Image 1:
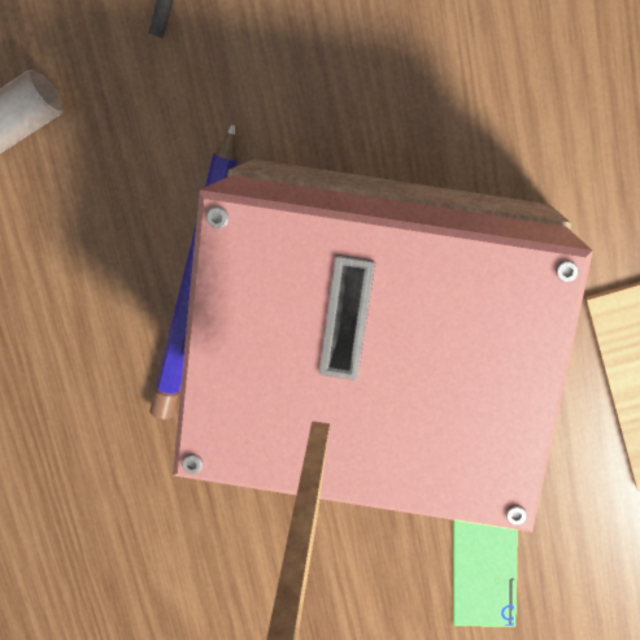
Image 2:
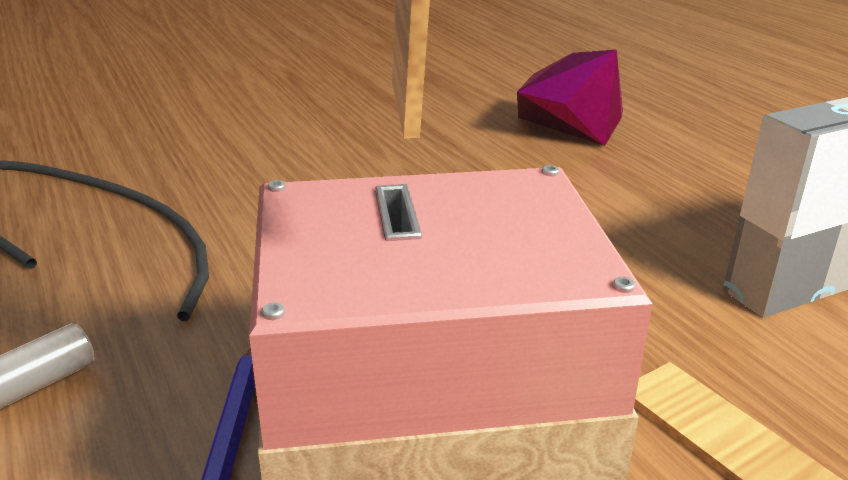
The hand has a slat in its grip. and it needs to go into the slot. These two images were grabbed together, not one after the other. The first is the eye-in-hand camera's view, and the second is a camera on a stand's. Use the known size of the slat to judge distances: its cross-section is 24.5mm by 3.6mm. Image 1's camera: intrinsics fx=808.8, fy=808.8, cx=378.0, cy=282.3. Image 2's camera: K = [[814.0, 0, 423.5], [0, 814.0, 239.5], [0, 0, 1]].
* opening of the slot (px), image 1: (346, 319)
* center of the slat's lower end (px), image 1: (314, 471)
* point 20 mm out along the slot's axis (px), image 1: (338, 344)
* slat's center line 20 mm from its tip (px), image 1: (301, 539)
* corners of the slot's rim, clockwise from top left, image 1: (342, 265), (364, 269), (349, 371), (328, 368)
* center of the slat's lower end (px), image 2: (405, 110)
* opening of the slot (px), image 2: (397, 208)
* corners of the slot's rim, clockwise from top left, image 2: (383, 187), (401, 186), (412, 230), (392, 231)
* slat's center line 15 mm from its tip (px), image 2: (408, 52)
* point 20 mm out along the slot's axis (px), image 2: (396, 142)
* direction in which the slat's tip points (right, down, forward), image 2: [-0.06, 0.76, 0.65]
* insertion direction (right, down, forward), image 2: [-0.01, 0.86, 0.51]
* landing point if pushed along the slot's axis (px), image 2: (405, 247)
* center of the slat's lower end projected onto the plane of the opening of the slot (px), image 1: (333, 402)

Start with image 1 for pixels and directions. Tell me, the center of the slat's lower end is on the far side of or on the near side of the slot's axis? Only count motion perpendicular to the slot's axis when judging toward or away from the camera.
far side

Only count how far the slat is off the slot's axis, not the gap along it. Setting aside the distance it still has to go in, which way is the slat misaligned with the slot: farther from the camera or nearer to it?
Farther

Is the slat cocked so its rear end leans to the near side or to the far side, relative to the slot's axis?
far side

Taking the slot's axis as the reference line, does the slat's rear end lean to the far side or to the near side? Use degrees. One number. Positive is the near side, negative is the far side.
-10.0

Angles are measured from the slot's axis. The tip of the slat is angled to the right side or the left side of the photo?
It is angled to the left side.

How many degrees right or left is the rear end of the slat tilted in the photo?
3.1° right.

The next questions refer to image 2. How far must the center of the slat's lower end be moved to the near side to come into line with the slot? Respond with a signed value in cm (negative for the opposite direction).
-2.17

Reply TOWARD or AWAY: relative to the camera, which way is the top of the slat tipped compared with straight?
TOWARD

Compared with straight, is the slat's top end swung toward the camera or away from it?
The top end is swung toward the camera.
